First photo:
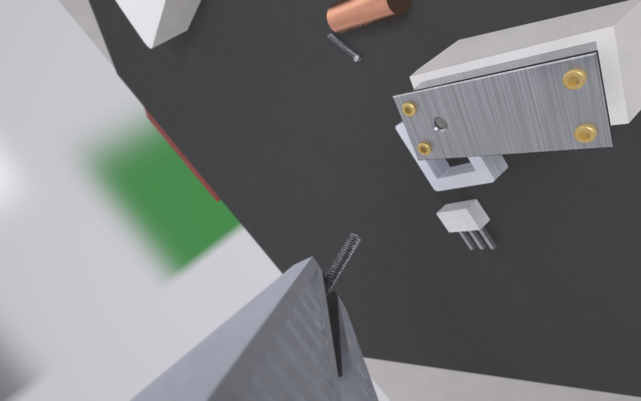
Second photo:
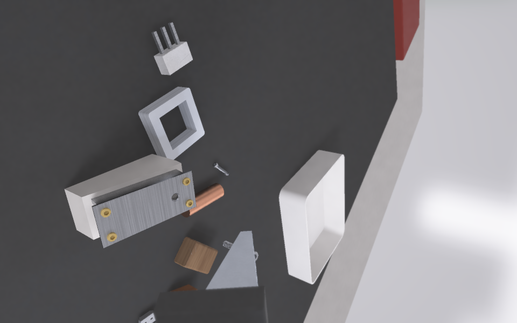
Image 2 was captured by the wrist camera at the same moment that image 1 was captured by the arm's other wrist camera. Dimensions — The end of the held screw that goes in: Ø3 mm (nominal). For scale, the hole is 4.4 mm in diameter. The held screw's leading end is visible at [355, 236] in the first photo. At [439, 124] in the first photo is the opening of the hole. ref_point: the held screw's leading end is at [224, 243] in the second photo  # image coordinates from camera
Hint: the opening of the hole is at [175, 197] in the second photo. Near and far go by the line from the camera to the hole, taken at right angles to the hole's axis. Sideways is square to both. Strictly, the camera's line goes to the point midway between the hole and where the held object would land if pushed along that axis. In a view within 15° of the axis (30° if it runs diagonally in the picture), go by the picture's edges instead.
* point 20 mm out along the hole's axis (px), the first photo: [411, 156]
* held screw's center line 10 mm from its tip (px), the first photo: [336, 269]
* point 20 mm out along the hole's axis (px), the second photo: [192, 208]
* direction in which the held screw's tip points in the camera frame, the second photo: [-0.66, -0.08, 0.75]
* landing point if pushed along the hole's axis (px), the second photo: [165, 202]
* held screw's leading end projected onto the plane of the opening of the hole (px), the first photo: [457, 119]

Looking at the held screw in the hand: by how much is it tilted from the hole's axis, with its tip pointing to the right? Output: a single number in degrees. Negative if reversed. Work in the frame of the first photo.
-9

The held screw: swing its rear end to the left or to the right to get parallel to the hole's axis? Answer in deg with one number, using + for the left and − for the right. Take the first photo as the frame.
+9

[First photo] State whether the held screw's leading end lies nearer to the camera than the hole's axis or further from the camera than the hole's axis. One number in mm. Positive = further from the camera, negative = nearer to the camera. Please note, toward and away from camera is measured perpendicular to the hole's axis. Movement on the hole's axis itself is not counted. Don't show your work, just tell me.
-6.3

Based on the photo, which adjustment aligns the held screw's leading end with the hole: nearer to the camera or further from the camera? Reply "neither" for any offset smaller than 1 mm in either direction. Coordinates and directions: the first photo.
further

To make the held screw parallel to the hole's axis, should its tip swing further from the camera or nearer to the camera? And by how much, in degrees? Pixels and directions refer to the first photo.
further, 6°

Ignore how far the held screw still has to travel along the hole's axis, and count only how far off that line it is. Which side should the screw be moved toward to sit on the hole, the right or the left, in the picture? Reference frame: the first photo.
left

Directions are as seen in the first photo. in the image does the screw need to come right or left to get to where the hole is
left
